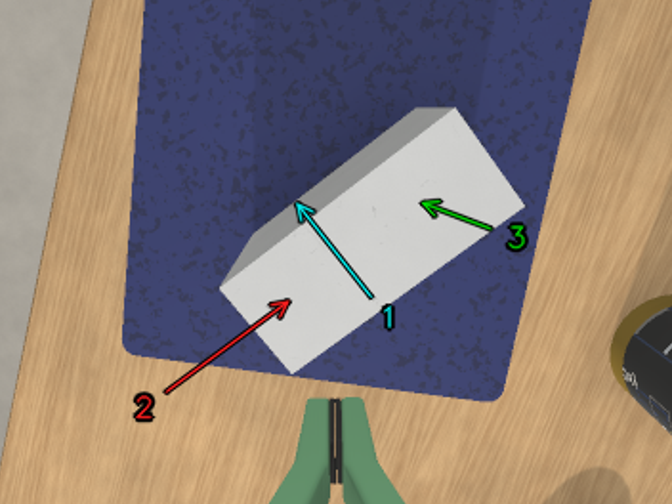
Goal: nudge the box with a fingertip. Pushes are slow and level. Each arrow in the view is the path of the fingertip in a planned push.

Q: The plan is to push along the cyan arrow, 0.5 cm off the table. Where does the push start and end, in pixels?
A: From (371, 297) to (297, 204)

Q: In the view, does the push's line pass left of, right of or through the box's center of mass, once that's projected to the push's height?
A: Left of it

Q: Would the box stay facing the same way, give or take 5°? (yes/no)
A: no
